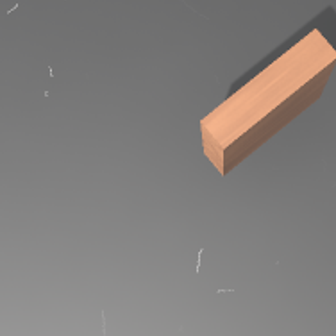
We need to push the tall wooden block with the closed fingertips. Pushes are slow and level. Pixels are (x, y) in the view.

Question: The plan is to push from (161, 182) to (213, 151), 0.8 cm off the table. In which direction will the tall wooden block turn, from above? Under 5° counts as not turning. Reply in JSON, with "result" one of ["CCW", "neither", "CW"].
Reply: {"result": "neither"}
